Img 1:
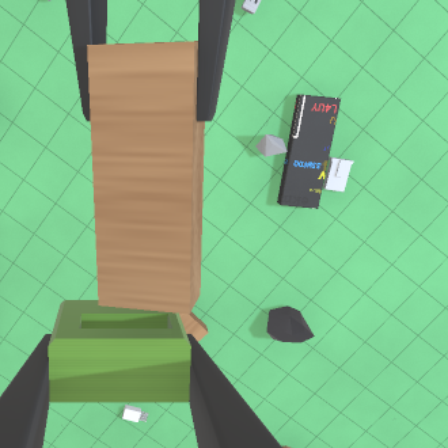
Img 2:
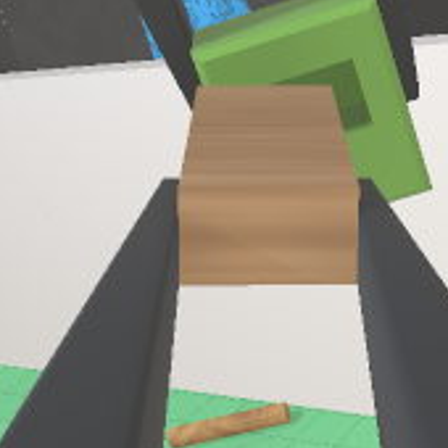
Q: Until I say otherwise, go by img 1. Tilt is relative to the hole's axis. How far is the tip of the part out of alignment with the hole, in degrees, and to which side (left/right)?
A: 1.6 degrees, right
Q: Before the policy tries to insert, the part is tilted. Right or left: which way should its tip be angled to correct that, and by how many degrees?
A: Left, 1.6 degrees
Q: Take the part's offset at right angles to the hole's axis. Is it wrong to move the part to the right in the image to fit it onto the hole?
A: Yes
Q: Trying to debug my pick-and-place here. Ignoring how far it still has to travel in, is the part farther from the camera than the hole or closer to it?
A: Closer
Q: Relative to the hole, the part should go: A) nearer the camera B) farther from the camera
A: B
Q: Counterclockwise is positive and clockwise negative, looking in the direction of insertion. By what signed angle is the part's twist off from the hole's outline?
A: -18.5°
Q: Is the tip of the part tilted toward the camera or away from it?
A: away
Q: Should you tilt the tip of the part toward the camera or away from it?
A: toward
